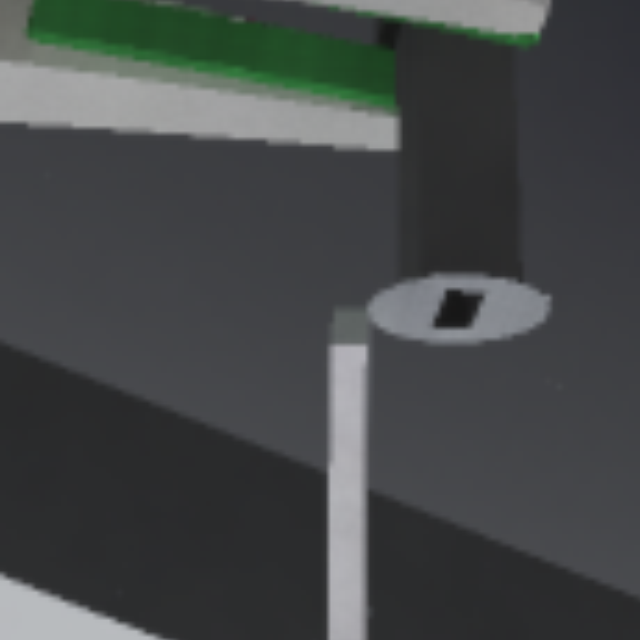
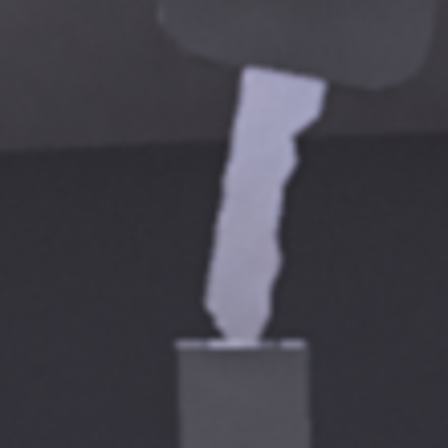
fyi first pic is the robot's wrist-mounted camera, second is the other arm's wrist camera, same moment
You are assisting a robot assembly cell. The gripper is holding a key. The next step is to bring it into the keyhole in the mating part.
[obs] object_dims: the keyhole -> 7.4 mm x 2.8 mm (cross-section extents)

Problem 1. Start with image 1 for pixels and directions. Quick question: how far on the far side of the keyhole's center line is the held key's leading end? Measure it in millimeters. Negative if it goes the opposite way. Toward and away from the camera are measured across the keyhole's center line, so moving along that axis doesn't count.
-1
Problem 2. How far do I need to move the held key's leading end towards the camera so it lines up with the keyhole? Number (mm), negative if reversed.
-1
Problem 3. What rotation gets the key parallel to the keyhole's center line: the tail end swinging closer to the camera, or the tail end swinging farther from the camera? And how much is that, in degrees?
closer, 11°
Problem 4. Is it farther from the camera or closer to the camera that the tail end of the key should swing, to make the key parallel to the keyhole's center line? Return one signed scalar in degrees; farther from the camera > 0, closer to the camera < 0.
-11
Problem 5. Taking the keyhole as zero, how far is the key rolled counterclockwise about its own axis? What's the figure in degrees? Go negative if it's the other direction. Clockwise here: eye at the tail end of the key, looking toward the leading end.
9
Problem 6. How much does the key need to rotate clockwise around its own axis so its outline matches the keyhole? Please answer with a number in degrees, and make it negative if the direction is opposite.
9
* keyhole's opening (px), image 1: [458, 309]
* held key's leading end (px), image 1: [351, 311]
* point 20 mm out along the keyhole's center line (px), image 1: [464, 583]
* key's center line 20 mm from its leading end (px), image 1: [349, 594]
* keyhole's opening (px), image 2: [243, 344]
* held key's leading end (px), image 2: [240, 342]
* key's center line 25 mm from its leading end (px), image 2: [287, 63]
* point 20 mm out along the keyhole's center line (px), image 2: [238, 129]
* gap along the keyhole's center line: 0 mm
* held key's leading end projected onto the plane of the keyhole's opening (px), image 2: [240, 346]
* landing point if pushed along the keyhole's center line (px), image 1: [351, 306]
